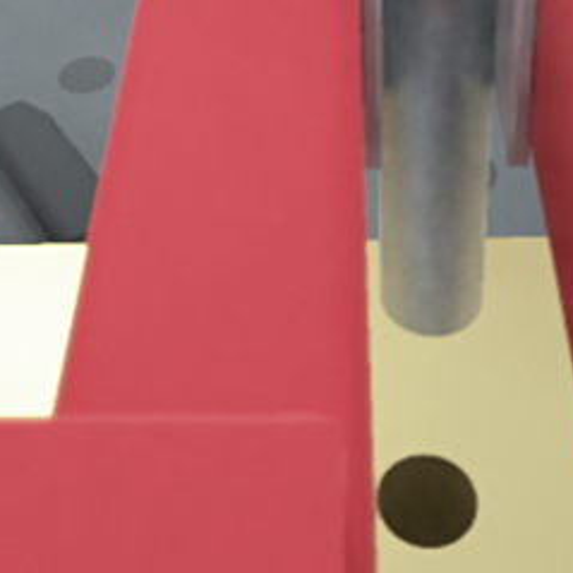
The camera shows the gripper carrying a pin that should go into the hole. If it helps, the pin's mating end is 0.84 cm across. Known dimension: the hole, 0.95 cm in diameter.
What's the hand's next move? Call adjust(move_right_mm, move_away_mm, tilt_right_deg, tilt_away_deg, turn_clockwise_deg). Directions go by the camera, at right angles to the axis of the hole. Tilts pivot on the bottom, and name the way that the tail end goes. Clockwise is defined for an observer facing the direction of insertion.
adjust(0.0, 0.0, 0, 0, 0)
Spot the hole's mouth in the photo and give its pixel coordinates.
[426, 499]
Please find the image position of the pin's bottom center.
[430, 295]
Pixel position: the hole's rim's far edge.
[427, 453]
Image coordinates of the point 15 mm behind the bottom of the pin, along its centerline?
[433, 158]
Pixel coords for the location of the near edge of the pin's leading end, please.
[430, 337]
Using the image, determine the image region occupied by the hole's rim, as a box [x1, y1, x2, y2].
[376, 454, 478, 548]
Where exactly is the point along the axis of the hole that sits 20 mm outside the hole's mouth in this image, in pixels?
[429, 354]
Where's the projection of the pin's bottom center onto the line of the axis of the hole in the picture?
[430, 295]
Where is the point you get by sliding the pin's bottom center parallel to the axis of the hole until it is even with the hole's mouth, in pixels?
[426, 499]
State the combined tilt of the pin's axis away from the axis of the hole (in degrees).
0.0
